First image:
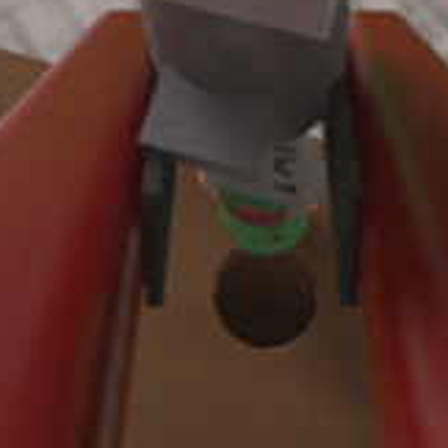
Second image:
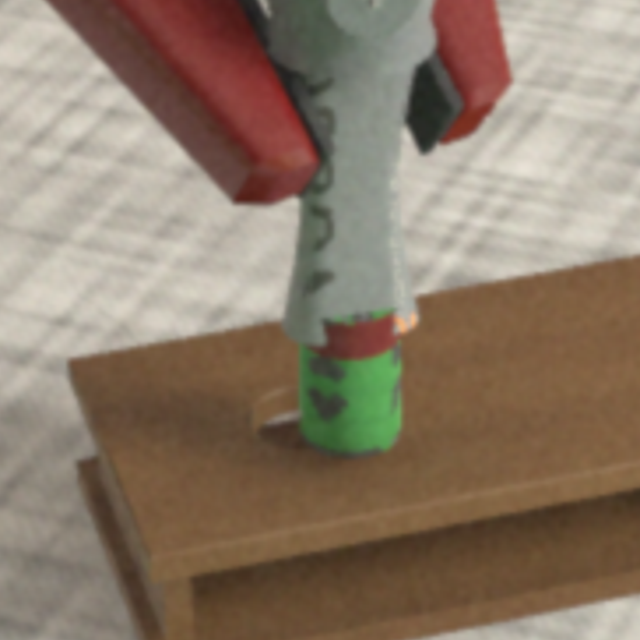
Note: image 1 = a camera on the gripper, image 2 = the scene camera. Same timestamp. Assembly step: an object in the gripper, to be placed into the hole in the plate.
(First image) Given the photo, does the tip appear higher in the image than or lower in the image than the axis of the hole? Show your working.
Tip at (265, 211), hole at (266, 293)
Gap along the axis ≈ 2.7 mm
Pushed straight in, it lands at (265, 217)
Its miss has a component of 75.9 px toward the top of the picture
Scale that way ≈ 8.41 px/mm
Offset = 75.9 / 8.41 = 9.0 mm
So: Higher
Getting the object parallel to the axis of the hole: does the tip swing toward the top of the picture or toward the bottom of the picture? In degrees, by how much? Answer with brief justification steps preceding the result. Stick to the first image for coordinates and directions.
Tip at (265, 211)
50 mm back along its center line: (250, 45)
If it were straight, that would be at (270, 50)
The difference has a component of 5.9 px toward the top of the picture
At about 10.41 px/mm, that's 5.9 / 10.41 = 0.6 mm
Its top leans asin(0.6 / 50) = 1° that way, so its tip points toward the bottom of the picture
So: Up, 1°
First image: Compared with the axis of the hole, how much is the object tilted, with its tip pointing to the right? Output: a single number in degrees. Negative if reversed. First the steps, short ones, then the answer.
Tip at (265, 211)
50 mm back along its center line: (250, 45)
If it were straight, that would be at (270, 50)
The difference has a component of 20.1 px to the left
At about 11.05 px/mm, that's 20.1 / 11.05 = 1.8 mm
Its top leans asin(1.8 / 50) = 2° that way, so its tip points to the right
So: +2
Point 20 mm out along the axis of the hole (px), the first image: (268, 249)
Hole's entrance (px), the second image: (307, 416)
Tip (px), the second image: (350, 432)
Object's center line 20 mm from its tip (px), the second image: (349, 272)
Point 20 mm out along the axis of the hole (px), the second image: (299, 259)
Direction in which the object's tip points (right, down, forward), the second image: [0.01, 0.89, 0.45]
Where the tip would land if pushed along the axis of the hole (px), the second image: (351, 453)
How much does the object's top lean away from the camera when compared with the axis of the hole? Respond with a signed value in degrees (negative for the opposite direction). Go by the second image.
0
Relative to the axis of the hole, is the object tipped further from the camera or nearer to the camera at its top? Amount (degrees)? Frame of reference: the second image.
0°
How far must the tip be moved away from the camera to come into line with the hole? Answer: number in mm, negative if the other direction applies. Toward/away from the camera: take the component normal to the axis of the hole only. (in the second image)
+7.8
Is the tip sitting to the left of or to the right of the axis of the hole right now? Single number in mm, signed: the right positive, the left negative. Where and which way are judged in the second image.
+4.6
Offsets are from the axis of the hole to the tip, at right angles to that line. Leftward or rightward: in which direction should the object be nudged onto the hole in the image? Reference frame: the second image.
Leftward
